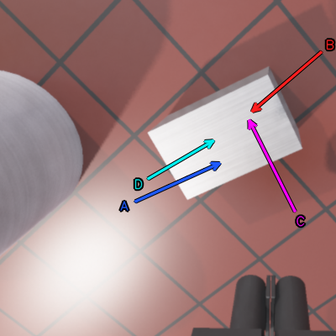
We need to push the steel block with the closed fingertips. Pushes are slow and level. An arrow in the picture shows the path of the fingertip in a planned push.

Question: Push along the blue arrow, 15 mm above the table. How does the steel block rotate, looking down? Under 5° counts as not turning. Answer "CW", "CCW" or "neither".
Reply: CCW
